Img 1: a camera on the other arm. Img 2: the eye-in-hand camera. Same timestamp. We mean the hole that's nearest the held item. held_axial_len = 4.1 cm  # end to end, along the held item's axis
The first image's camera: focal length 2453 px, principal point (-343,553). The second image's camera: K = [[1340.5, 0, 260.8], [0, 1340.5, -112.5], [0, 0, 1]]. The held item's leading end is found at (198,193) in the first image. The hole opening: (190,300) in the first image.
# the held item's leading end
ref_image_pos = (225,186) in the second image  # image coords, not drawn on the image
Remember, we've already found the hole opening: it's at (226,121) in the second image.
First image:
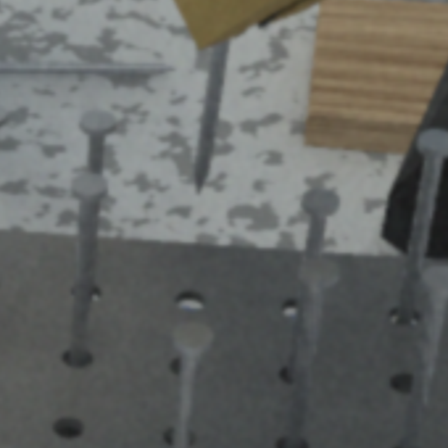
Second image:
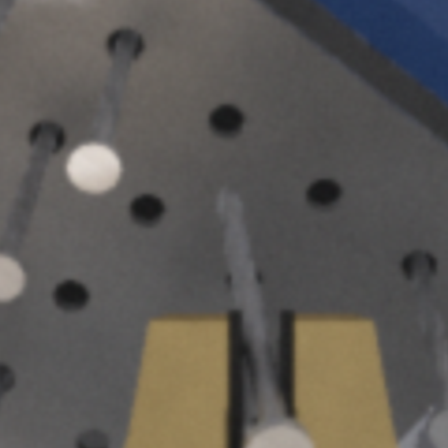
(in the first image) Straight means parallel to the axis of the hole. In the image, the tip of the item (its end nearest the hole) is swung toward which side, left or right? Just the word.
left

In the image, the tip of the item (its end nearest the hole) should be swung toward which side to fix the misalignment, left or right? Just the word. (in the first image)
right

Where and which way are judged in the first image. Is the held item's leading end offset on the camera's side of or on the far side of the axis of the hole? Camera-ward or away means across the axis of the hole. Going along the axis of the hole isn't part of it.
far side

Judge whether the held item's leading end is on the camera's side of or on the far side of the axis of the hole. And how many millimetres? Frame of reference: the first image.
1 mm to the far side

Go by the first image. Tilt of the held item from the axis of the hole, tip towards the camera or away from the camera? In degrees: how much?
7° towards

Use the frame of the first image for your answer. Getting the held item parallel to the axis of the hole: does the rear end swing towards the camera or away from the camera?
towards
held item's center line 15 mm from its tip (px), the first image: (214,85)
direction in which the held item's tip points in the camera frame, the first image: [0.00, 0.79, 0.62]
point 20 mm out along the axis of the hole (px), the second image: (221,217)
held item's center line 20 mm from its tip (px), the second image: (246,292)
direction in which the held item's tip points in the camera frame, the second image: [-0.11, -0.20, 0.97]
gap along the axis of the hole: 16 mm
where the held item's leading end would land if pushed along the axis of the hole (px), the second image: (229,112)
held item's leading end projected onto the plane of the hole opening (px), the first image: (187,294)
